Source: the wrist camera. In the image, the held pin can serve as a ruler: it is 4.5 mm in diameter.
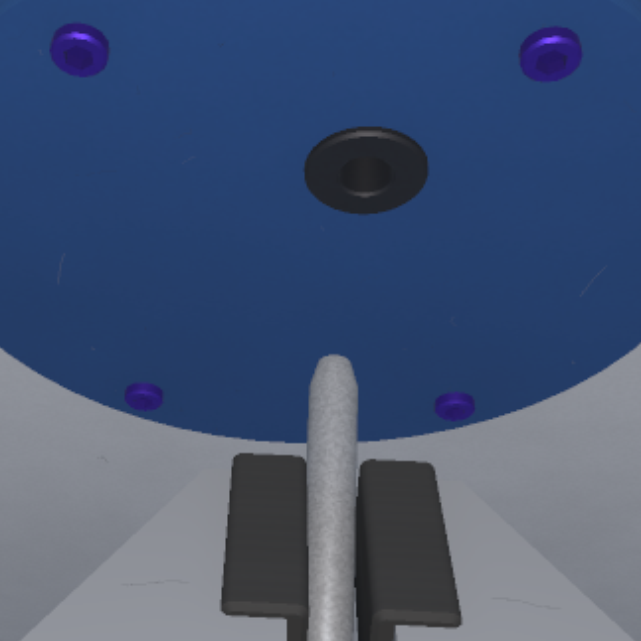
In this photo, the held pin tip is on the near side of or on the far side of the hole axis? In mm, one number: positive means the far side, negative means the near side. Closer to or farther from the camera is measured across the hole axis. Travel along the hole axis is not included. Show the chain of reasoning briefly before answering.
Leading end at [334, 364], hole at [365, 177]
Gap along the axis ≈ 31.2 mm
Pushed straight in, it lands at [336, 119]
Its miss has a component of 58.8 px to the near side
Scale that way ≈ 6.24 px/mm
Offset = 58.8 / 6.24 = 9.4 mm
=> -9.4
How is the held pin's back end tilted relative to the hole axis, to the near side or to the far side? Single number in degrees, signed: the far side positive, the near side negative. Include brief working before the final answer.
If it were straight, the held pin would be seen about 58° from end-on
It's seen about 57° from end-on
Its back end leans 58 - 57 = 1° to the near side, so its leading end points to the far side
=> -1
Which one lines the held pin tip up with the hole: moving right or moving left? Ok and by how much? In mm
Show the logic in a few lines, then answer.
Leading end at [334, 364], hole at [365, 177]
Gap along the axis ≈ 31.2 mm
Pushed straight in, it lands at [336, 119]
Its miss has a component of 29.3 px left
Scale that way ≈ 9.09 px/mm
Offset = 29.3 / 9.09 = 3.2 mm
=> 3.2 mm right
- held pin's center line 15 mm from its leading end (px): [329, 509]
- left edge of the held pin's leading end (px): [318, 363]
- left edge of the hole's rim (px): [338, 177]
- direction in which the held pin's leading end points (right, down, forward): [0.08, -0.85, 0.52]
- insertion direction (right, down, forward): [0.06, -0.85, 0.52]
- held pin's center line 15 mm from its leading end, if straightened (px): [333, 510]
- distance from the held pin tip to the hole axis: 10.0 mm
